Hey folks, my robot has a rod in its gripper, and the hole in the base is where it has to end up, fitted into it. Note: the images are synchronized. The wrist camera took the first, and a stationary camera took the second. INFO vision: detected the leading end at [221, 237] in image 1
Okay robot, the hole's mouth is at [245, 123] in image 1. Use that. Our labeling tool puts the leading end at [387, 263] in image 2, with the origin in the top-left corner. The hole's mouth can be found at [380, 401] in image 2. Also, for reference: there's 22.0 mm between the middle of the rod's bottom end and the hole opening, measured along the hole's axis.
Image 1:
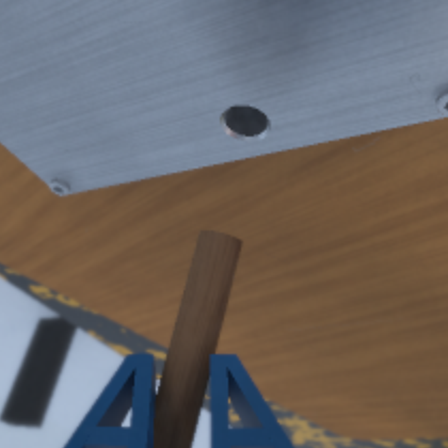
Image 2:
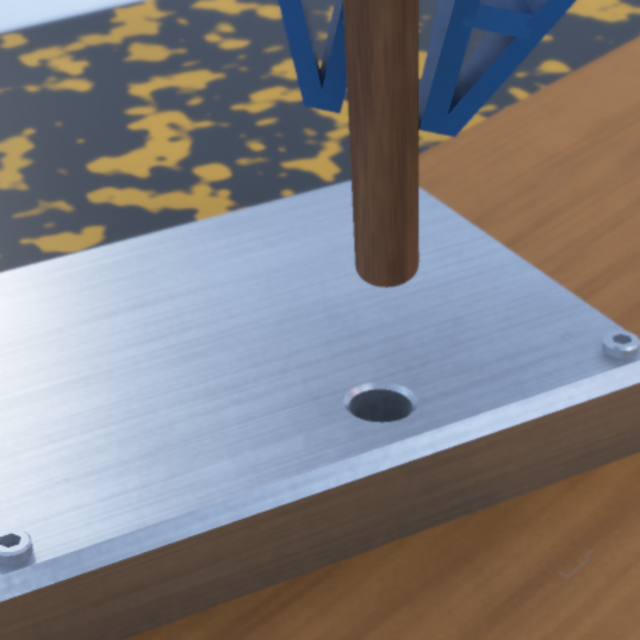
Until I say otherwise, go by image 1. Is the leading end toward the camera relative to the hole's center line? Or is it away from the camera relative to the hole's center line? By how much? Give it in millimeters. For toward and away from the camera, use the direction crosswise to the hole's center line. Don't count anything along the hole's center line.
Away, 4 mm
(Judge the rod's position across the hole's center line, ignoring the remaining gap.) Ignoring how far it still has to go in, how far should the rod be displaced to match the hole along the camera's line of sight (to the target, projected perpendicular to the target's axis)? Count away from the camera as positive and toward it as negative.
-4 mm
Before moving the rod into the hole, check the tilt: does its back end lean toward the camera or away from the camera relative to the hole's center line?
Away
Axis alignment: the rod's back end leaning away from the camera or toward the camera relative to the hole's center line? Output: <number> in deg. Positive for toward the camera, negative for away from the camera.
-19
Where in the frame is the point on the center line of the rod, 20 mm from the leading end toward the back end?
[190, 356]
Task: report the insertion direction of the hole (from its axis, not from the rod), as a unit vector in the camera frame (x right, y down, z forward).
[0.23, -0.81, 0.54]
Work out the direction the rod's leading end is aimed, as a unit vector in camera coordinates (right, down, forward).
[0.26, -0.94, 0.22]
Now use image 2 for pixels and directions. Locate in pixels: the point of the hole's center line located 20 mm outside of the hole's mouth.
[384, 262]
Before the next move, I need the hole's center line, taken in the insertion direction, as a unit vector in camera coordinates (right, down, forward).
[0.02, 0.81, 0.58]
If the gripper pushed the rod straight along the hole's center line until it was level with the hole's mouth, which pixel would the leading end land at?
[382, 419]
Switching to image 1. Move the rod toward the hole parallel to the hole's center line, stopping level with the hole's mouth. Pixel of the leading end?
[244, 139]
